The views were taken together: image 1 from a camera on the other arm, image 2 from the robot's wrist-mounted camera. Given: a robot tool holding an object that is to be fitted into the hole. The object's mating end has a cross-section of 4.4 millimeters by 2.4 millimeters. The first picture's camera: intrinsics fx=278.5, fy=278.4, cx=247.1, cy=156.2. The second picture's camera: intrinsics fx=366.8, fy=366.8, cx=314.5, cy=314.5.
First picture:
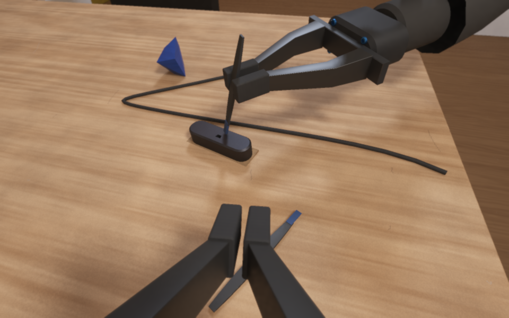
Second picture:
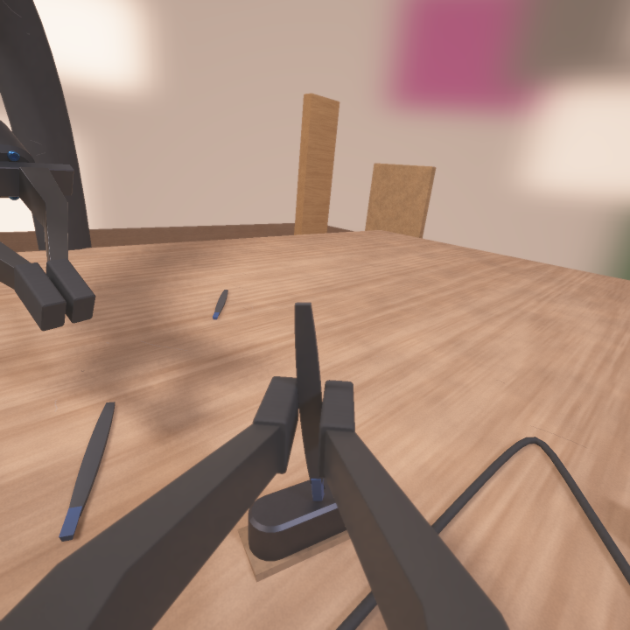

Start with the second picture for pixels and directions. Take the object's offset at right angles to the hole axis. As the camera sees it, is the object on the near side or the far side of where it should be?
the near side

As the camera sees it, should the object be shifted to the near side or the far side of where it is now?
the far side

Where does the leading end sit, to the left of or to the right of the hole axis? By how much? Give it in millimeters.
0.4 mm left

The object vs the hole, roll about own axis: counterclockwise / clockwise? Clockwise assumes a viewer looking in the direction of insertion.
Clockwise

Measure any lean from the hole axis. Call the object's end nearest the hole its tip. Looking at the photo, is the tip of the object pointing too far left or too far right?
It's pointing too far right.

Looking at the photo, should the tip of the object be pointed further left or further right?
It should be pointed further left.

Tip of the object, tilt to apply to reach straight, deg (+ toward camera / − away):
15°

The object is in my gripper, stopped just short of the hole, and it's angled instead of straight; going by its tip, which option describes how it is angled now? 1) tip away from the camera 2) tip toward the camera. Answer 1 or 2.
1
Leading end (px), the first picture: [225, 132]
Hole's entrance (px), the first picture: [218, 136]
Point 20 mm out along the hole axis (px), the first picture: [214, 117]
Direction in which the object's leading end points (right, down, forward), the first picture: [-0.18, 0.67, 0.72]
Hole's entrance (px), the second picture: [319, 487]
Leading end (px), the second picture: [317, 497]
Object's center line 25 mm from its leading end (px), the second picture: [314, 450]
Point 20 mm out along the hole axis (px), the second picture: [321, 441]
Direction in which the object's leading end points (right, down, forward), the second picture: [0.05, 0.86, 0.50]
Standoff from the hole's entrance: 1.1 mm
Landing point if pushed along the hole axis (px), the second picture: [317, 500]
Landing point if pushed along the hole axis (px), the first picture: [225, 133]
